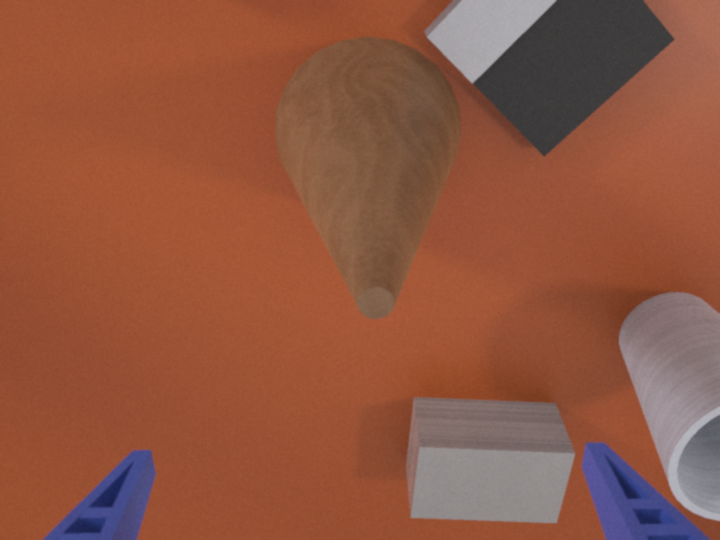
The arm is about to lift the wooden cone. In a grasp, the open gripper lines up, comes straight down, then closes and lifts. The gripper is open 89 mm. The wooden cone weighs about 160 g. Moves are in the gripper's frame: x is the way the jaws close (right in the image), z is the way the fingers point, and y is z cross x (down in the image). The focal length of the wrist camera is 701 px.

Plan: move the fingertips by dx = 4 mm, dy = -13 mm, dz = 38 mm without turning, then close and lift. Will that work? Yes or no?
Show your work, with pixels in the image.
Open fingertips: (199, 312) and (561, 306)
Their height above the table: 147 mm
Way in: clear.
Between the pads: nothing. They close 5 mm short of it.
Answer: No

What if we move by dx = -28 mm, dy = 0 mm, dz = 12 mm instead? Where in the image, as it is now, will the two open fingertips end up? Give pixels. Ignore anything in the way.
(42, 426) and (443, 419)

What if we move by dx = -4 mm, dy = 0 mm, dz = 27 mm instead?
(163, 382) and (533, 376)

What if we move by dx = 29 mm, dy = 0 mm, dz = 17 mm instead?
(300, 406) and (691, 400)

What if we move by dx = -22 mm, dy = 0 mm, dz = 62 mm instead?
(130, 308) and (442, 302)

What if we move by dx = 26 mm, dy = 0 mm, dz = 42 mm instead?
(295, 343) and (638, 338)

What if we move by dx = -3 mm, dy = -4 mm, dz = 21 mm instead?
(162, 384) and (549, 377)
